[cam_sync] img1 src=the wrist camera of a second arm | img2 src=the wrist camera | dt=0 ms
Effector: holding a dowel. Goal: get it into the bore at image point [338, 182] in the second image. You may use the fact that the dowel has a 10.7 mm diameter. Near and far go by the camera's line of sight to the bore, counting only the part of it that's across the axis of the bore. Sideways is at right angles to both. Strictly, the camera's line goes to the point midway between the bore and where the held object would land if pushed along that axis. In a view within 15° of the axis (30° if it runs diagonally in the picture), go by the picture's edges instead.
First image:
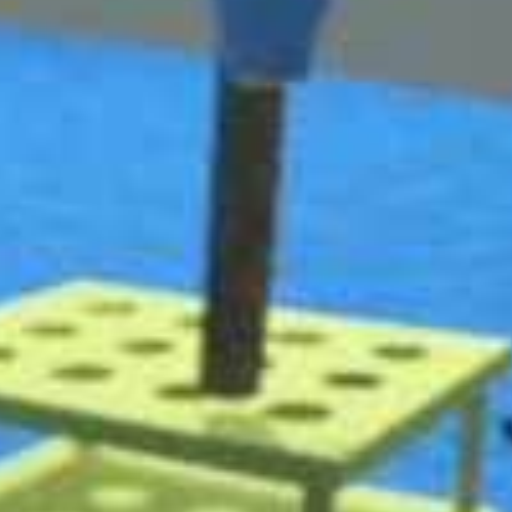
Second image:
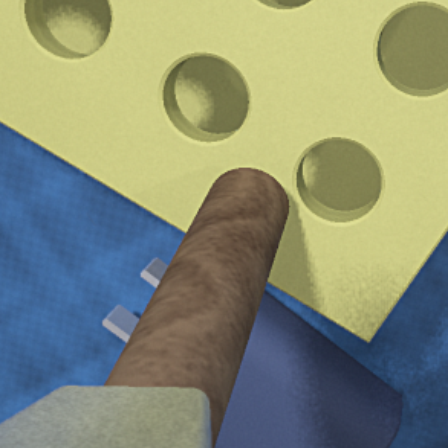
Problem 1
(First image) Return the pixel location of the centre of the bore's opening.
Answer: [298, 410]
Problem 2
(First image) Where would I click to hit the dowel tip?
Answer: [229, 387]
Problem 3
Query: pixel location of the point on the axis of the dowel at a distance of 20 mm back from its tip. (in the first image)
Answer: [238, 269]
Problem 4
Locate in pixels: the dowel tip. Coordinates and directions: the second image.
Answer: [248, 204]
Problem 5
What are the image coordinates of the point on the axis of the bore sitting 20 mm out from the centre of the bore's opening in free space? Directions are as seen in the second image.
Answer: [315, 232]
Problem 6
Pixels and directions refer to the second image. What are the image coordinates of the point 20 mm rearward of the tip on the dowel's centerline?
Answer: [214, 285]
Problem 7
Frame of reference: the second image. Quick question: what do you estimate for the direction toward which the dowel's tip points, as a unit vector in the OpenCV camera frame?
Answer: [0.04, -0.43, 0.90]
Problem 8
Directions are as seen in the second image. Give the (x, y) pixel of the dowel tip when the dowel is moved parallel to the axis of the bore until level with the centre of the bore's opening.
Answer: [256, 194]
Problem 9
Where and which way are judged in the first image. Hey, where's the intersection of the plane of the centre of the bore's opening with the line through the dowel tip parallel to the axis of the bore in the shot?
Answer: [228, 414]
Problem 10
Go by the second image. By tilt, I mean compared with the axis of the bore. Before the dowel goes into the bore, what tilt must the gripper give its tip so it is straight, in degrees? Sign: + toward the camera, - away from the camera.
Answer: -6°
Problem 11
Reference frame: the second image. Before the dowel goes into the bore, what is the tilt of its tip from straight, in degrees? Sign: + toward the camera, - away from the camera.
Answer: +6°
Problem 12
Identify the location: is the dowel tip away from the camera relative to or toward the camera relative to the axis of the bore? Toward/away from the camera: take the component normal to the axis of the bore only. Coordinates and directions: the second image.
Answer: away
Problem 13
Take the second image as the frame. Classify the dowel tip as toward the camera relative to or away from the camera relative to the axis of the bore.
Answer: away
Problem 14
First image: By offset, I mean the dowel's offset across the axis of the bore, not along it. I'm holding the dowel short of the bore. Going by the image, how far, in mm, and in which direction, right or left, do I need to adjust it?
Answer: 11 mm, right
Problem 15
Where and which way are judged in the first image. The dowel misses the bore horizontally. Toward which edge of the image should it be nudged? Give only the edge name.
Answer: right
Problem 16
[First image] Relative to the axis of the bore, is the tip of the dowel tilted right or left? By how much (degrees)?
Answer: 3 degrees left
